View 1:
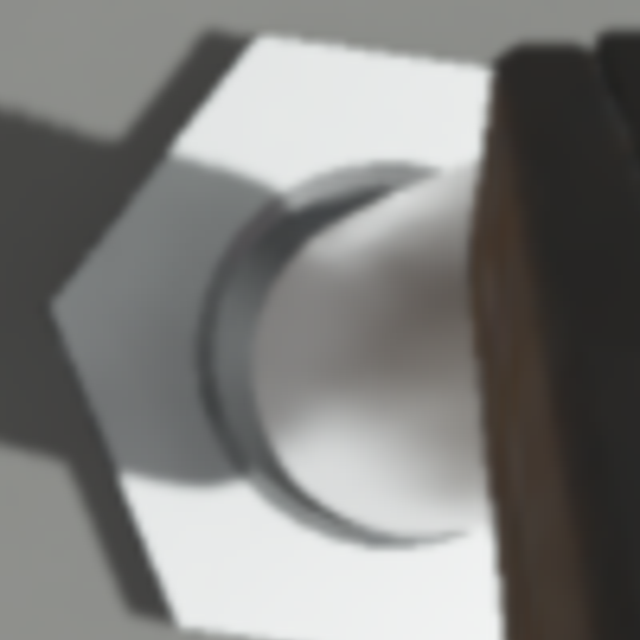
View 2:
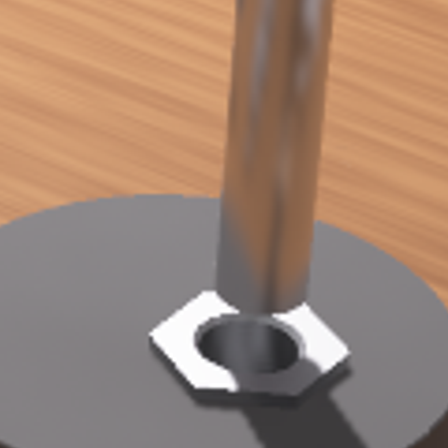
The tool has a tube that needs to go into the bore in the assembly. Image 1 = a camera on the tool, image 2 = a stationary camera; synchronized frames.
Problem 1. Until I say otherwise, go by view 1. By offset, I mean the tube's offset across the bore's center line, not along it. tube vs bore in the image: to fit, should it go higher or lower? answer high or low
high

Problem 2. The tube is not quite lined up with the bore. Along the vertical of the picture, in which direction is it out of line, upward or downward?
Downward

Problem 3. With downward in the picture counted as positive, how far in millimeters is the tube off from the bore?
+1.0 mm
